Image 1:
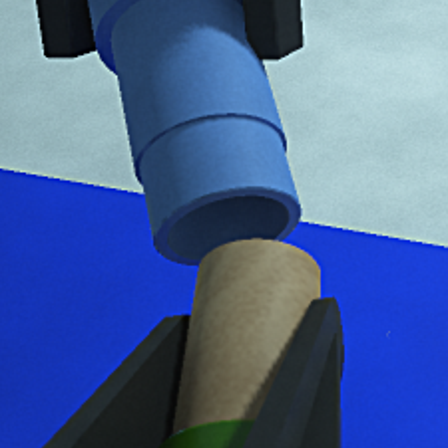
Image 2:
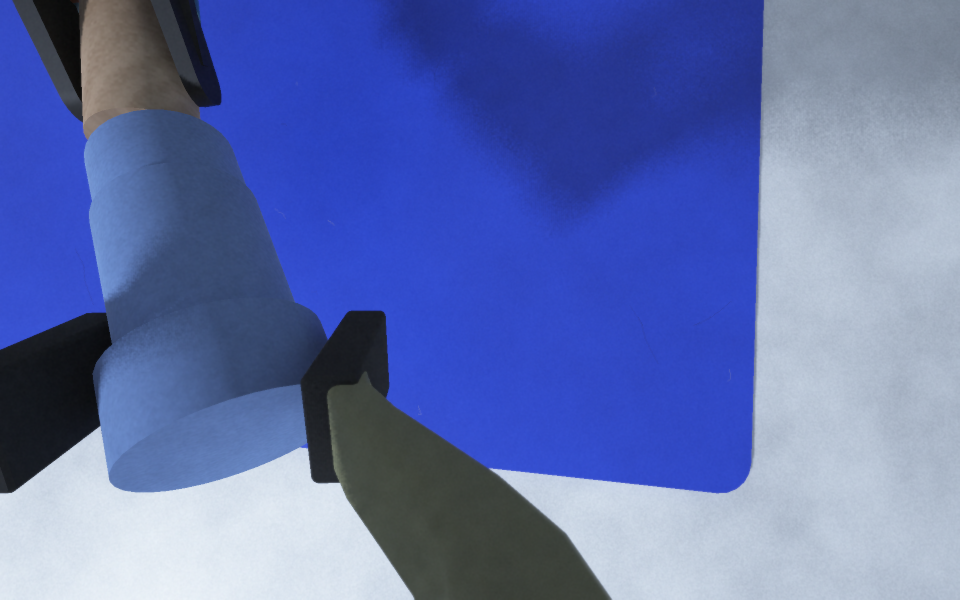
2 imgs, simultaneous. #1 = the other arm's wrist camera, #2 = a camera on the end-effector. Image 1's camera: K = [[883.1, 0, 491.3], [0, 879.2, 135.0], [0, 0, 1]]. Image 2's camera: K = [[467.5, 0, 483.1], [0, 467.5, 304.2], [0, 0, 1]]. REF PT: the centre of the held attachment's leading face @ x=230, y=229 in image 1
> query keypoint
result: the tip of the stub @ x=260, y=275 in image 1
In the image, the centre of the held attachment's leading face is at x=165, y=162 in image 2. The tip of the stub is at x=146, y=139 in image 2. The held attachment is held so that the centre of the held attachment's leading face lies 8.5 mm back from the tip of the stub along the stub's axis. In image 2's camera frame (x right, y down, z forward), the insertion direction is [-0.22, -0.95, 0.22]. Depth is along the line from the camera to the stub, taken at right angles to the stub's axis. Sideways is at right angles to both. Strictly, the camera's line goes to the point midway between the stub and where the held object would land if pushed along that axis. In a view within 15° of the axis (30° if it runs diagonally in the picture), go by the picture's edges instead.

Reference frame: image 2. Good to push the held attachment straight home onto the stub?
No. Swing the held attachment's rear end 7° to the left and 17° away from the viewer, pivoting on its leading end. Move the held attachment 3.0 mm to the left and 5.3 mm away from the viewer. Then guide it straight on.
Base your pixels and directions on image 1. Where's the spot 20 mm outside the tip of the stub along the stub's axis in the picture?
x=268, y=188
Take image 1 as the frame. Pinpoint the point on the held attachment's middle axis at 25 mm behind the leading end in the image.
x=203, y=119
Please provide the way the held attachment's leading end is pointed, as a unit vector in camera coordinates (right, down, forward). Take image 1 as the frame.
[0.35, 0.79, -0.50]
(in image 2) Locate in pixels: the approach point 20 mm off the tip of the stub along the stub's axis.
x=152, y=225
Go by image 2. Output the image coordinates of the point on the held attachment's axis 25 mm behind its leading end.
x=192, y=256
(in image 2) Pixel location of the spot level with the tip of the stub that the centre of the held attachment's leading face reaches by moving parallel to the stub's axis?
x=163, y=126
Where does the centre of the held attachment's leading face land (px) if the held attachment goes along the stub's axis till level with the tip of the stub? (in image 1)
x=225, y=268
